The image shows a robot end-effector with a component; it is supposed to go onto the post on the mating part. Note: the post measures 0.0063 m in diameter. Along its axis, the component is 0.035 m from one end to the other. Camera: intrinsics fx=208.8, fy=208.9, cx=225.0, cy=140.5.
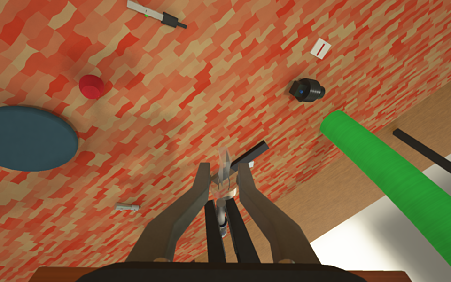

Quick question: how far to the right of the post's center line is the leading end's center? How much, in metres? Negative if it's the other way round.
0.0017

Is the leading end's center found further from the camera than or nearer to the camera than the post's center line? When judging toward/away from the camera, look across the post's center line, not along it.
further
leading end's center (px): (223, 187)
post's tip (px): (220, 202)
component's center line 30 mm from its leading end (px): (224, 159)
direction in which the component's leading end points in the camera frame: [-0.02, 0.63, 0.78]
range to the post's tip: 14.2 cm
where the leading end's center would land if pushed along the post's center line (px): (223, 197)
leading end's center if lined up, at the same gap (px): (220, 192)
